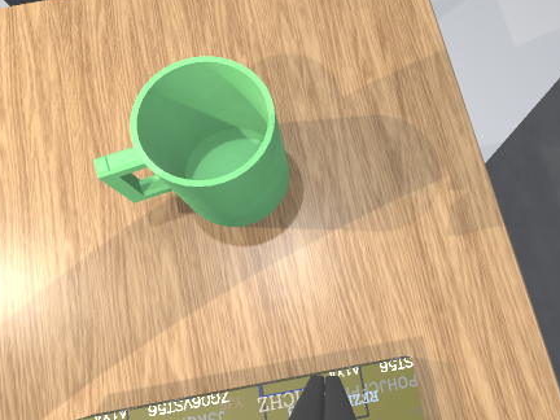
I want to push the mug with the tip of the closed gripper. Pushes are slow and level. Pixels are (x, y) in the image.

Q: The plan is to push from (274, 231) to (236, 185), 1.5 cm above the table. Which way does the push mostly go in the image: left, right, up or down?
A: up

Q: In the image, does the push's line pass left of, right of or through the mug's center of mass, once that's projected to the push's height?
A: Through it

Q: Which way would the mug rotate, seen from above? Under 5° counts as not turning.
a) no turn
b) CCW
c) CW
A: a
